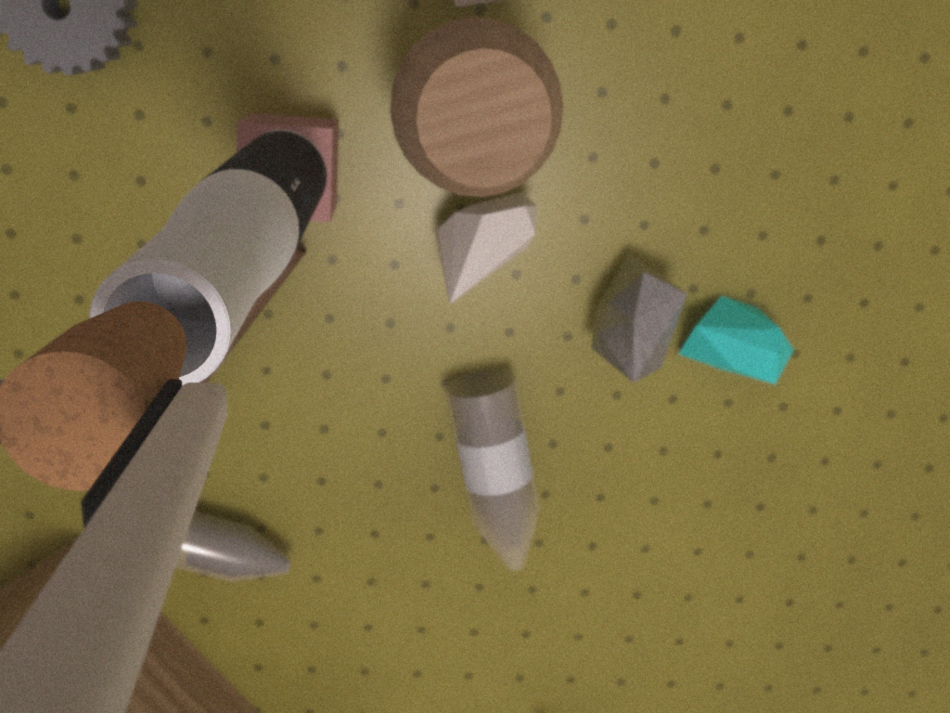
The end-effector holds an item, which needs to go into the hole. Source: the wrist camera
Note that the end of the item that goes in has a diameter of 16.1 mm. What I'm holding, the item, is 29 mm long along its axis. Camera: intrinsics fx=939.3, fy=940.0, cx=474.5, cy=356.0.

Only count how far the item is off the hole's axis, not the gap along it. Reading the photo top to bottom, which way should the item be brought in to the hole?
Toward the bottom
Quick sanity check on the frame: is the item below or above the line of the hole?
Above
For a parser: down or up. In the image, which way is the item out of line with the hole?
up
